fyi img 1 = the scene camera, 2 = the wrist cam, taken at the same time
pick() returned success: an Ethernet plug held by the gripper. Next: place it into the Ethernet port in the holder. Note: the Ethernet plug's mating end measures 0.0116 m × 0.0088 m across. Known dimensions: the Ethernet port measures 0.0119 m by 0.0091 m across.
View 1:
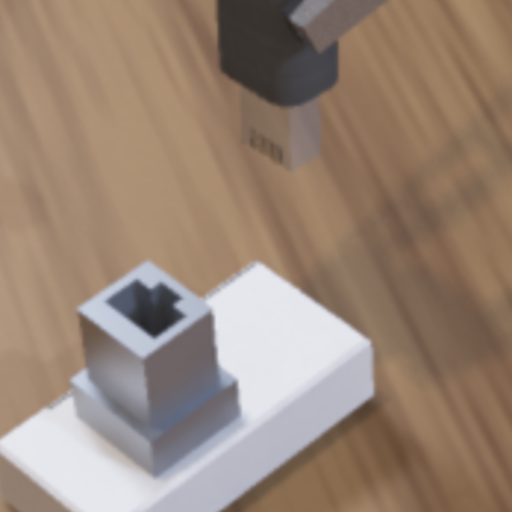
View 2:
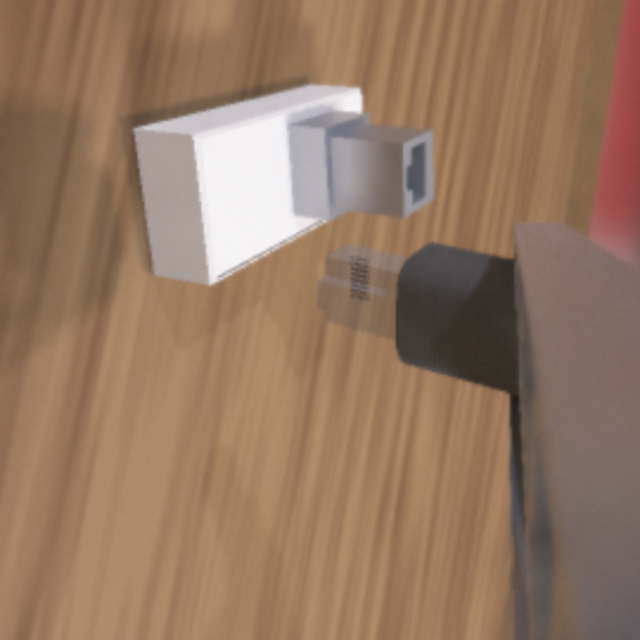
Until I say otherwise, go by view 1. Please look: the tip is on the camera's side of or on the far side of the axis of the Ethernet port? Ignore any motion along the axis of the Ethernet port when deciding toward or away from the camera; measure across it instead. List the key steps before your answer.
View 1: tip at (281, 148), Ethernet port at (145, 308)
View 2: tip at (336, 282), Ethernet port at (418, 173)
Let g be the gap along the axis, d the offset away from view 1's camera, and s the offset to the right in view 1
s ≈ 23.7 mm
In view 1 it looks 23.0 mm out along the axis: 0.7 g + 0.71 d - 0.03 s = 23.0
In view 2 it looks -11.6 mm out along the axis: 0.91 g - 0.16 d - 0.38 s = -11.6
Solving: g = 2.6 mm, d = 30.9 mm
Answer: far side
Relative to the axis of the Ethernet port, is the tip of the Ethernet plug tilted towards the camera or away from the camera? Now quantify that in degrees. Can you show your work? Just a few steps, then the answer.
If it were straight, the Ethernet plug would be seen about 48° from end-on
It's seen about 52° from end-on
Its rear end leans 52 - 48 = 4° away from the camera, so its tip points towards the camera
Answer: towards, 4°
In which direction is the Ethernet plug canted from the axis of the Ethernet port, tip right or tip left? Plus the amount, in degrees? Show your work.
Tip at (281, 148)
20 mm back along its center line: (277, 48)
If it were straight, that would be at (274, 54)
The difference has a component of 4.1 px right
At about 6.38 px/mm, that's 4.1 / 6.38 = 0.6 mm
Its rear end leans asin(0.6 / 20) = 2° that way, so its tip points left
Answer: left, 2°
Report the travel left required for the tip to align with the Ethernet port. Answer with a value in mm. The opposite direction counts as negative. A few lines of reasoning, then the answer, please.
Tip at (281, 148), Ethernet port at (145, 308)
Gap along the axis ≈ 2.4 mm
Pushed straight in, it lands at (281, 159)
Its miss has a component of 149.8 px right
Scale that way ≈ 6.33 px/mm
Offset = 149.8 / 6.33 = 23.7 mm
Answer: 23.7
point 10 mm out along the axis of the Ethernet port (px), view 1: (139, 262)
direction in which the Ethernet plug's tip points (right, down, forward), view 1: [0.01, 0.77, 0.64]
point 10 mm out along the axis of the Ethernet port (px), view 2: (464, 178)
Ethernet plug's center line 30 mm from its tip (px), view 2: (503, 323)
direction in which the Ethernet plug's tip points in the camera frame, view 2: [-0.91, -0.19, 0.37]
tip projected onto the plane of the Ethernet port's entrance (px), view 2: (324, 280)
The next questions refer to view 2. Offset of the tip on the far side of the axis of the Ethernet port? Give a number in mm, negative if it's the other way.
-32.2
